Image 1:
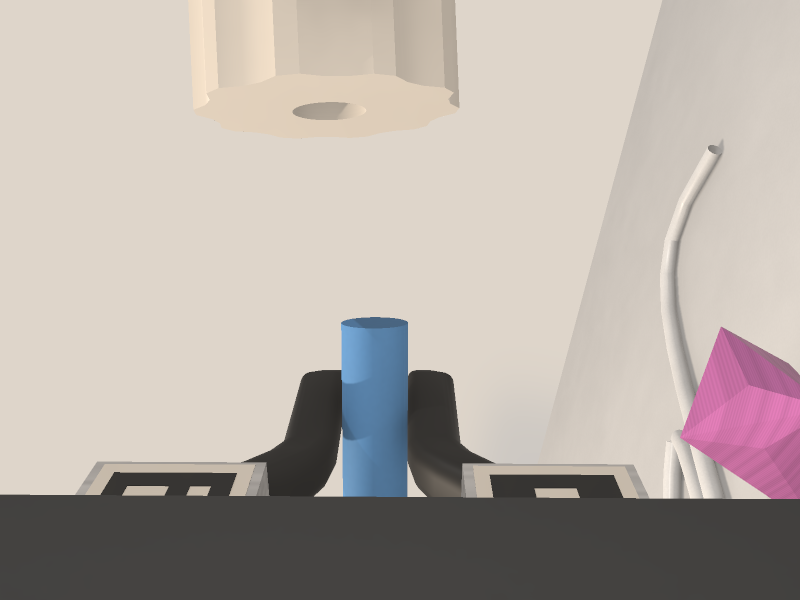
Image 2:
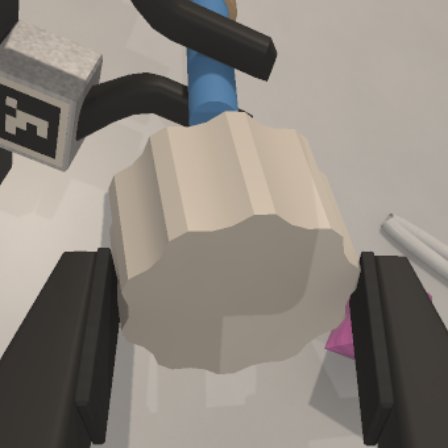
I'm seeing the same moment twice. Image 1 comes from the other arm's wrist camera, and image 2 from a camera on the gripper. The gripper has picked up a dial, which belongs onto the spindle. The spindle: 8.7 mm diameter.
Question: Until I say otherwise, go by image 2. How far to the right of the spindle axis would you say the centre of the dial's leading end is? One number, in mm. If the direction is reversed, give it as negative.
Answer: 0

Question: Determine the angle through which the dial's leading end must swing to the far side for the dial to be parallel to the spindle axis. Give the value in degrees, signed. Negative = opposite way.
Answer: 0

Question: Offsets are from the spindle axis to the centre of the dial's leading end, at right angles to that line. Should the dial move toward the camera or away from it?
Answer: away

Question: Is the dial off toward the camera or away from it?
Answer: toward

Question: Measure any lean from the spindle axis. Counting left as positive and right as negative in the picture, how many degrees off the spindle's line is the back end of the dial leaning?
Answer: -7°

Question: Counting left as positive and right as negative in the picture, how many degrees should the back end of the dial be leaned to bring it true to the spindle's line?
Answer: 7°
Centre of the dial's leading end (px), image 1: [329, 111]
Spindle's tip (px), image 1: [374, 322]
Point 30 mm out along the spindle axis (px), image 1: [373, 84]
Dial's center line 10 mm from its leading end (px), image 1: [325, 29]
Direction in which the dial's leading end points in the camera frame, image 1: [0.04, 1.00, 0.02]
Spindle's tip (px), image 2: [214, 123]
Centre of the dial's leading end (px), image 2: [218, 208]
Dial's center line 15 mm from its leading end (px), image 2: [238, 288]
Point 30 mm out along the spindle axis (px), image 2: [223, 254]
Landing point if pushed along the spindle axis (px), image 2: [211, 93]
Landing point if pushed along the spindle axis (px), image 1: [332, 325]

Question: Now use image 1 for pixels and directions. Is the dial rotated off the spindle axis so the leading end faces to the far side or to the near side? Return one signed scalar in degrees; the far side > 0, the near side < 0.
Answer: -7

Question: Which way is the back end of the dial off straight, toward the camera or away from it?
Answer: Away from the camera, by 7°.
